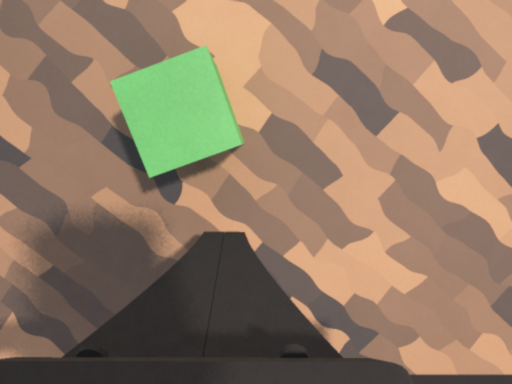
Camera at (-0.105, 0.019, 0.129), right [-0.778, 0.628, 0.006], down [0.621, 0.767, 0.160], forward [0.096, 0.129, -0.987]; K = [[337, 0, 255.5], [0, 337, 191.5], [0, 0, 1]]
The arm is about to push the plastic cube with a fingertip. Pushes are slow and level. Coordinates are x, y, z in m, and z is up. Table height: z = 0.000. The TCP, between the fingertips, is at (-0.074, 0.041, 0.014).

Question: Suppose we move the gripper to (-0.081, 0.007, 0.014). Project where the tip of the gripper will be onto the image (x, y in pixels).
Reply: (176, 154)

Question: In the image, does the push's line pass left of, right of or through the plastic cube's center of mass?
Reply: Left of it

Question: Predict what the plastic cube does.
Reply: It slides, and turns clockwise by about 20° (seen from above).
